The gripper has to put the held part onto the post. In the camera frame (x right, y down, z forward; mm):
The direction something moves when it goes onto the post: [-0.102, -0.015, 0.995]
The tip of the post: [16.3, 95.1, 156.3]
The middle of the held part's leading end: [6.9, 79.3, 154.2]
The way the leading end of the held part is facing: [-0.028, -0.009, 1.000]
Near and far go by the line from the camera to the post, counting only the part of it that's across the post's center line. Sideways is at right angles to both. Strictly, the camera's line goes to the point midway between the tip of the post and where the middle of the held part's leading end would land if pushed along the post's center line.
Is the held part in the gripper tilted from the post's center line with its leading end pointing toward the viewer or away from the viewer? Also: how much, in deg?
Away, 2°
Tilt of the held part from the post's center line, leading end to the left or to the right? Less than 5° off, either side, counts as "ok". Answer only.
ok
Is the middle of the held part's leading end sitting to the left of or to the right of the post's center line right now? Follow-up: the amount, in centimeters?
Left, 0.45 cm
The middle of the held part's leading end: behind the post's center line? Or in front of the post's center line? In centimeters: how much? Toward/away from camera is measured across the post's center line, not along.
In front, 1.79 cm
